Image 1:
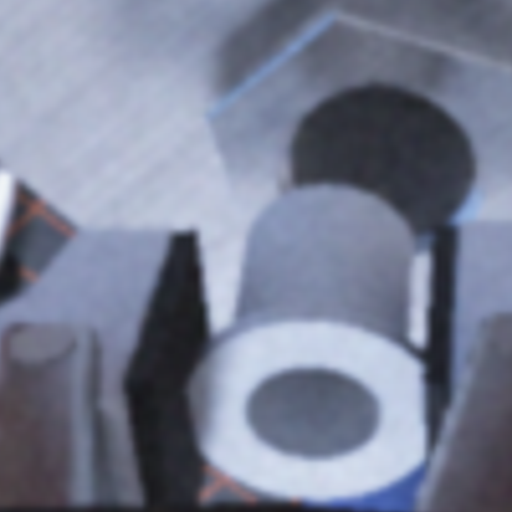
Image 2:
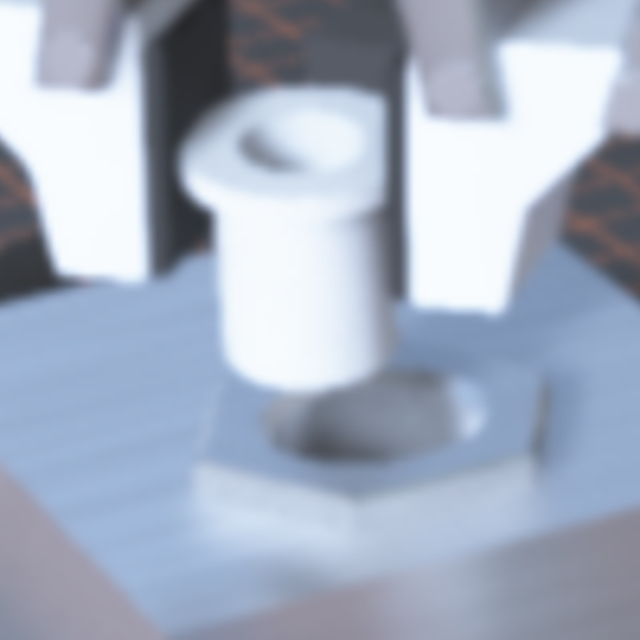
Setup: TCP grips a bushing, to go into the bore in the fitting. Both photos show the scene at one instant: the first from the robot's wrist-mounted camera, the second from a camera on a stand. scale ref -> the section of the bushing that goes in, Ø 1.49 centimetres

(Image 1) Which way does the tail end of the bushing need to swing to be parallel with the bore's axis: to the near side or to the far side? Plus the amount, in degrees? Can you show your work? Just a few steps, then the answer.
If it were straight, the bushing would be seen about 38° from end-on
It's seen about 42° from end-on
Its tail end leans 42 - 38 = 4° to the far side, so its leading end points to the near side
So: near side, 4°
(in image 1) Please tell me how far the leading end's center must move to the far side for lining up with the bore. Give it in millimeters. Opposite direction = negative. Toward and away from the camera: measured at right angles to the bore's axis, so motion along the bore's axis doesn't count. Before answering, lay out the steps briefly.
Image 1: leading end at (330, 250), bore at (381, 173)
Image 2: leading end at (312, 343), bore at (372, 415)
Let g be the gap along the axis, d the offset away from image 1's camera, and s the offset to the right in image 1
s ≈ -3.0 mm
In image 1 it looks 7.6 mm out along the axis: 0.58 g + 0.82 d + 0.01 s = 7.6
In image 2 it looks 6.6 mm out along the axis: 0.91 g - 0.36 d - 0.23 s = 6.6
Solving: g = 8.0 mm, d = 3.7 mm
So: -3.7
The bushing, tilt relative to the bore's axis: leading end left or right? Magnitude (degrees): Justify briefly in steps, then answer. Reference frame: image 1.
Leading end at (330, 250)
10 mm back along its center line: (321, 330)
If it were straight, that would be at (313, 323)
The difference has a component of 9.8 px right
At about 12.05 px/mm, that's 9.8 / 12.05 = 0.8 mm
Its tail end leans asin(0.8 / 10) = 5° that way, so its leading end points left
So: left, 5°
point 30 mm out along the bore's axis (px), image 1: (337, 397)
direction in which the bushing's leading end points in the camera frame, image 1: [-0.02, -0.59, 0.81]
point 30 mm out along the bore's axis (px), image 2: (342, 93)
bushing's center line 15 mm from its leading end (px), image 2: (303, 188)
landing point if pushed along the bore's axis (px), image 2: (320, 427)
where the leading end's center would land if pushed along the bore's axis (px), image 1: (342, 198)
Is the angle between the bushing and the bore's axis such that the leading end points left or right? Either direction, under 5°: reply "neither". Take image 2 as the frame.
neither
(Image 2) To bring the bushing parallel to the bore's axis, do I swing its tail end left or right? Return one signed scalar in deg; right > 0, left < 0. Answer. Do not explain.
-2
